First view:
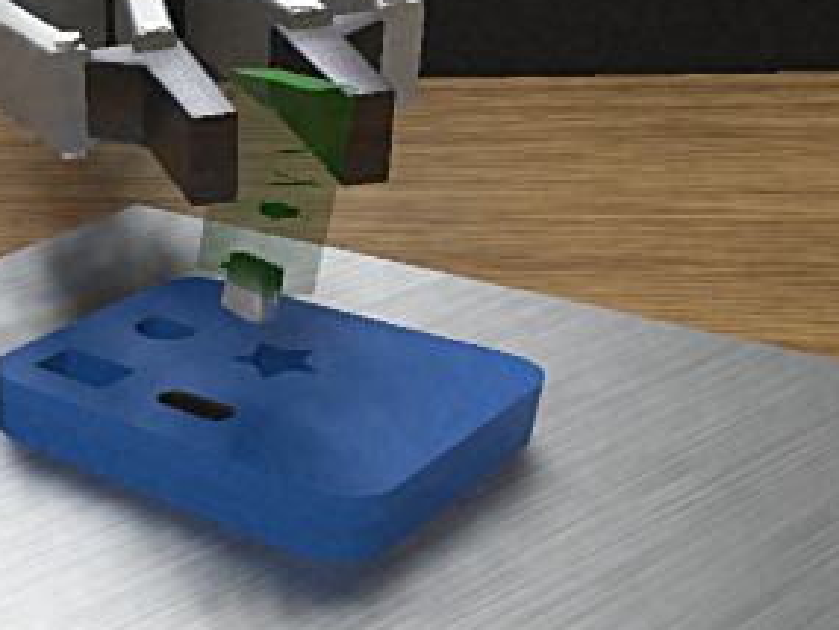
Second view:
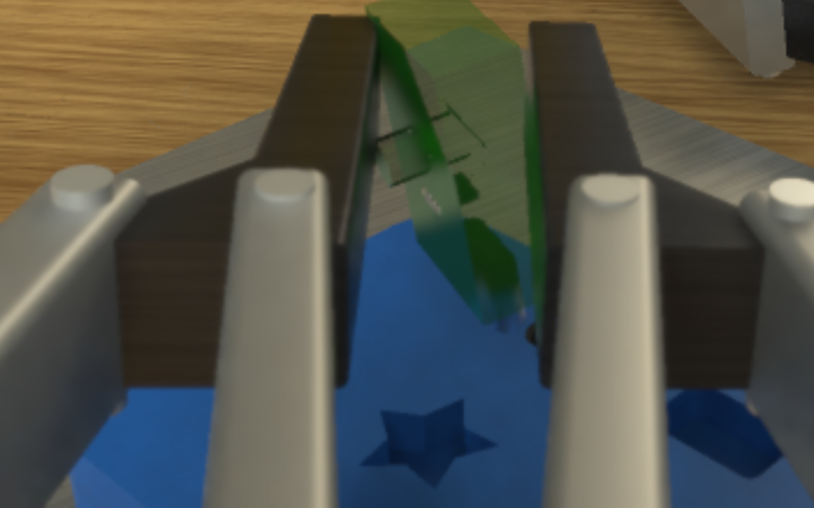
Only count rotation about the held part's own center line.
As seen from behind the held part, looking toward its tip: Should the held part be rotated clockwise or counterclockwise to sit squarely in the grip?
clockwise

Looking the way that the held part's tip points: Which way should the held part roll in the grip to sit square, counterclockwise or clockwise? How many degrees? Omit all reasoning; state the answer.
clockwise, 25°

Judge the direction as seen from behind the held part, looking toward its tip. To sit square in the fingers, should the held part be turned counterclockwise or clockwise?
clockwise
